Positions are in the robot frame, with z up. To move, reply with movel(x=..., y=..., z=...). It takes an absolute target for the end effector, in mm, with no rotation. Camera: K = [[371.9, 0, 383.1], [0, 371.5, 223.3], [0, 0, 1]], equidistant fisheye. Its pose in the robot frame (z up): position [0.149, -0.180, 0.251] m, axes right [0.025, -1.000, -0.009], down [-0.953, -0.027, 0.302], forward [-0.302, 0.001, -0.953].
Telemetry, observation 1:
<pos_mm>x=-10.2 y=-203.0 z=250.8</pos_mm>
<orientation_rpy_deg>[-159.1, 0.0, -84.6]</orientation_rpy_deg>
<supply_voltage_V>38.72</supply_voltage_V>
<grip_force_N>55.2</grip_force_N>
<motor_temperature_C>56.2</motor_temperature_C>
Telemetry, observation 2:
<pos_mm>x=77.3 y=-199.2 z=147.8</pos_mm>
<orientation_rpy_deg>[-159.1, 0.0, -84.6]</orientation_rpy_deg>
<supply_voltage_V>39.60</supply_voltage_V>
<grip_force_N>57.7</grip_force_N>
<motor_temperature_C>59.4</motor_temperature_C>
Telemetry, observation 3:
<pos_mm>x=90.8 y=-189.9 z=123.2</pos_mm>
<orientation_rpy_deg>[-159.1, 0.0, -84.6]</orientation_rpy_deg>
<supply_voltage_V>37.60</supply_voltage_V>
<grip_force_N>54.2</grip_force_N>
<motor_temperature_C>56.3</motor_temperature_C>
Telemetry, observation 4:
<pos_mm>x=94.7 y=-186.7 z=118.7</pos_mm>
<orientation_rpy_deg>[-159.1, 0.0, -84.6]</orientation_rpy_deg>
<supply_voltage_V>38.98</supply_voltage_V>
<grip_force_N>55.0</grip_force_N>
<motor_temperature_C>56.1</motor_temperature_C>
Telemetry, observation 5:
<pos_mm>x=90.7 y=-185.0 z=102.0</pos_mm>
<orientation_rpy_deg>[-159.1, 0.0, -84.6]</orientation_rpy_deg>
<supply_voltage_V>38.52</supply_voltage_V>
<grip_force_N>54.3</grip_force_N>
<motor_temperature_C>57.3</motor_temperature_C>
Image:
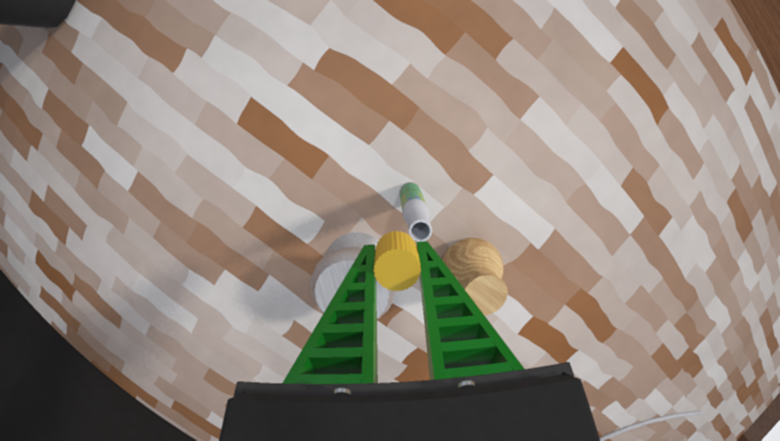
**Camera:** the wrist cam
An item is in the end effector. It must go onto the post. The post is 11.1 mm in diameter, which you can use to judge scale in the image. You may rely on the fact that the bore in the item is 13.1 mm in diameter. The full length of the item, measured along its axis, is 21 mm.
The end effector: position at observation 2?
x=77.3 y=-199.2 z=147.8
